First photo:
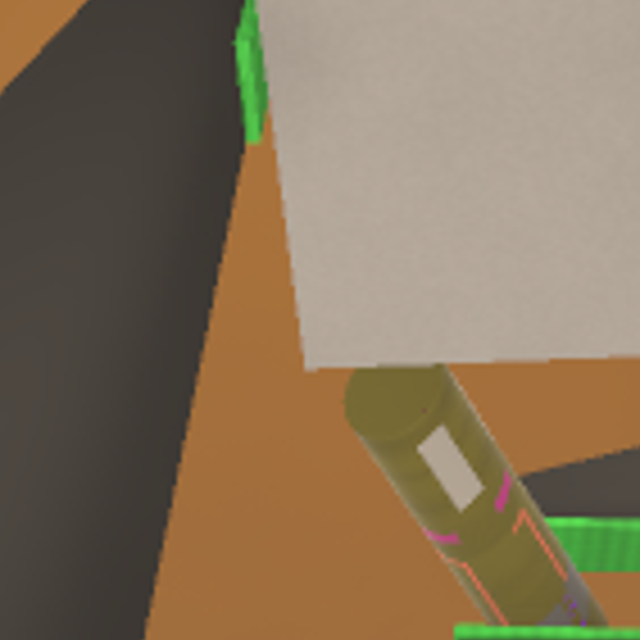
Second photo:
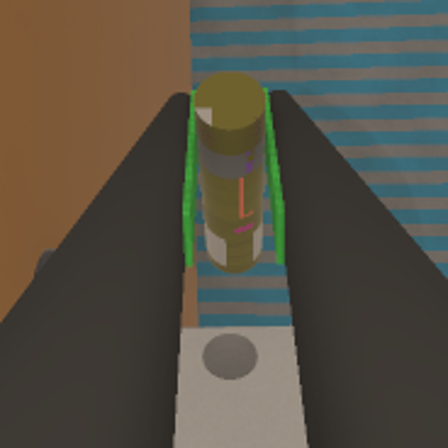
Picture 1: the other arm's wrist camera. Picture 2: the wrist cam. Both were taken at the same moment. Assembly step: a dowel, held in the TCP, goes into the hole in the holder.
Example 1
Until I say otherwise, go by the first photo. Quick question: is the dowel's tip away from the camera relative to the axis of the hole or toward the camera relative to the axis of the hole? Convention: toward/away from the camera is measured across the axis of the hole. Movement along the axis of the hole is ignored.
toward
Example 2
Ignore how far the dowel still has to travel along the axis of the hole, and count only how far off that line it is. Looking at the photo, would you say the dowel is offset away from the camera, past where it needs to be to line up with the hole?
No
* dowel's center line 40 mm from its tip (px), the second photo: (230,134)
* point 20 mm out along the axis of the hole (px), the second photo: (227,285)
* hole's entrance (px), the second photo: (230,355)
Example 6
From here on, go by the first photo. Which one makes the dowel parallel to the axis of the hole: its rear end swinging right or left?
left
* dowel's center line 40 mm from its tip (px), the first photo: (535,599)
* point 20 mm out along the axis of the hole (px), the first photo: (434,332)
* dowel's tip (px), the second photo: (234,247)
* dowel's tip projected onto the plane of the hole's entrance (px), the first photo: (375,206)
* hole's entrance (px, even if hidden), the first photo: (424,191)
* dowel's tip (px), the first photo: (392,385)
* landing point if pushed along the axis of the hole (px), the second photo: (237,337)
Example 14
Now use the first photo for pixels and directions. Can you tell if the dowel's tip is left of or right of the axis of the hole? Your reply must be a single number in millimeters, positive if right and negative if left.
-4.8
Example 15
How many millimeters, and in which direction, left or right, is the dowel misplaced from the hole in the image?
4.8 mm, left
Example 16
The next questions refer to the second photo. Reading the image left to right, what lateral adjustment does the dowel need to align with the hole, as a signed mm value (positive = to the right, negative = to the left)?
-1.6 mm
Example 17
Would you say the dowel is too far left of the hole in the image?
No
